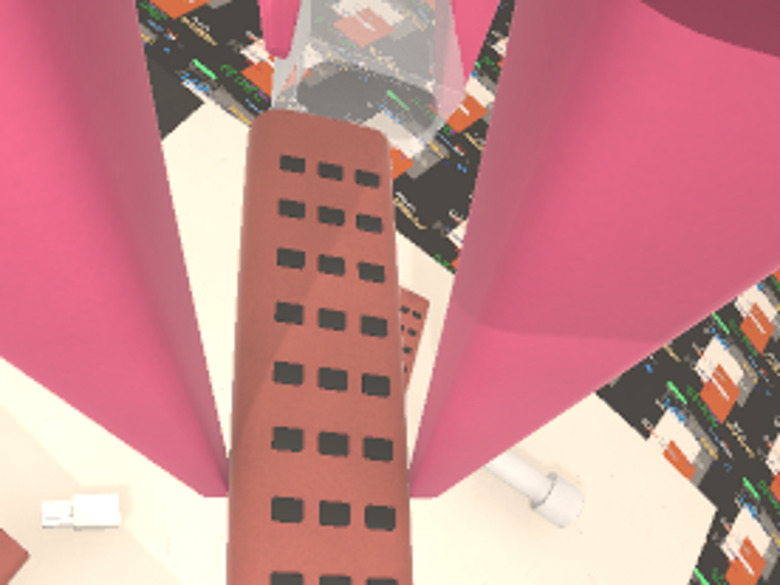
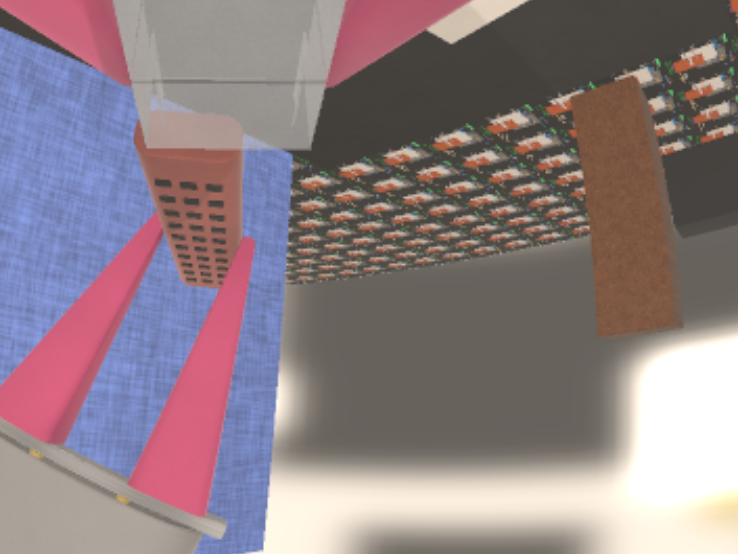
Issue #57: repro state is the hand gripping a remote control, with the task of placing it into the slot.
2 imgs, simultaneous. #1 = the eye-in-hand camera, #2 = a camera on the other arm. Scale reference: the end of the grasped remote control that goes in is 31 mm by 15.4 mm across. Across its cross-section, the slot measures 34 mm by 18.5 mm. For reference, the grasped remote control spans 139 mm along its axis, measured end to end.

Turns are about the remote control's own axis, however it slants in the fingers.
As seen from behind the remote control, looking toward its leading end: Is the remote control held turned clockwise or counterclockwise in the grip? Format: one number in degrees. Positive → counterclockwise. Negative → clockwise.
-17

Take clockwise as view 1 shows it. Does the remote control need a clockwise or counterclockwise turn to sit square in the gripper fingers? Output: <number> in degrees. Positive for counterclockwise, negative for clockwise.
17

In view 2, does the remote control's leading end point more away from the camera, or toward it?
toward

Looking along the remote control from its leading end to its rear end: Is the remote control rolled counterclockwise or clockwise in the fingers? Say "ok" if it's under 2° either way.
counterclockwise
